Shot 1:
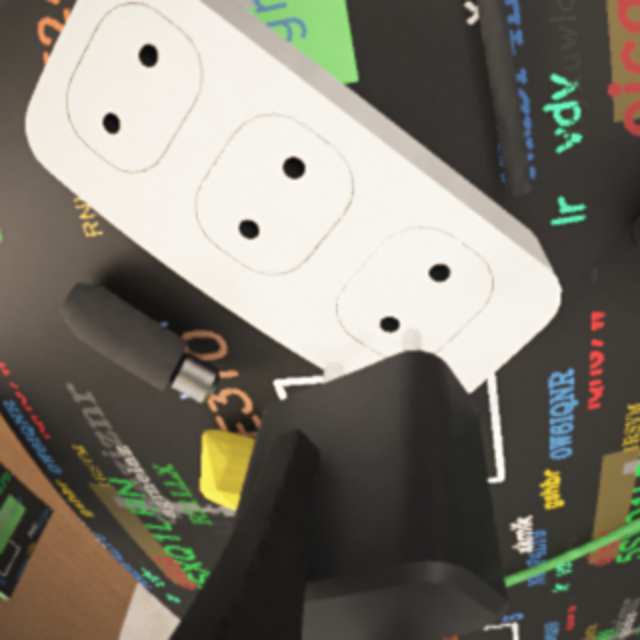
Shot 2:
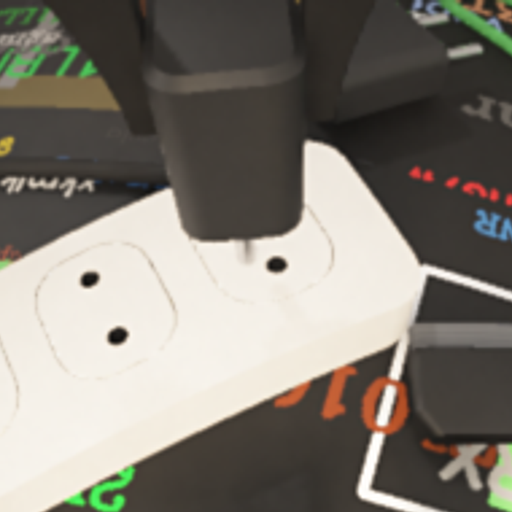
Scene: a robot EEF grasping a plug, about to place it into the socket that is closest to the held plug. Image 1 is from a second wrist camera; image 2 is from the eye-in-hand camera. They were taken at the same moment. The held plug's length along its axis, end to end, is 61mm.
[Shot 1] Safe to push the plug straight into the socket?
No. Turn the plug 22° counterclockwise, as seen from its back end. Move the plug 8.9 mm right and 2.2 mm towards the camera. Then slide it straight in.
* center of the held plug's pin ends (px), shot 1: (372, 352)
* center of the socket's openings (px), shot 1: (414, 299)
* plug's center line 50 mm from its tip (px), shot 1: (358, 561)
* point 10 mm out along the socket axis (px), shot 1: (414, 324)
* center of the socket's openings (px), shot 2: (259, 237)
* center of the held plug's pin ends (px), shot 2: (244, 224)
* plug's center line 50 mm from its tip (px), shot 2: (226, 54)
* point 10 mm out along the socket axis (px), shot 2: (257, 213)
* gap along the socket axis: 17.8 mm
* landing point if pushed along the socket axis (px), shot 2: (249, 266)
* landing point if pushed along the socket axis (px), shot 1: (376, 305)
